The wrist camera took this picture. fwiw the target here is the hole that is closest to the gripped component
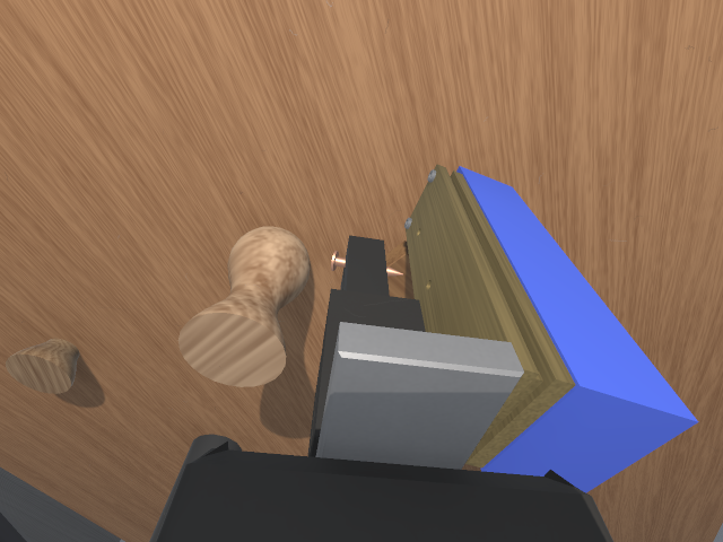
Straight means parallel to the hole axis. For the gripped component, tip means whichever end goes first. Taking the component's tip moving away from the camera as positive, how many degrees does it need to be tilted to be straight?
16°

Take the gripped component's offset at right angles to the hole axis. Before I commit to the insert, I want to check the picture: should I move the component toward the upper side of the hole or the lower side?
Move it toward the lower side in the picture.

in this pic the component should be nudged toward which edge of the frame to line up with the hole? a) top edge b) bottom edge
b

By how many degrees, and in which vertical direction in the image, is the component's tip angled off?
7° up
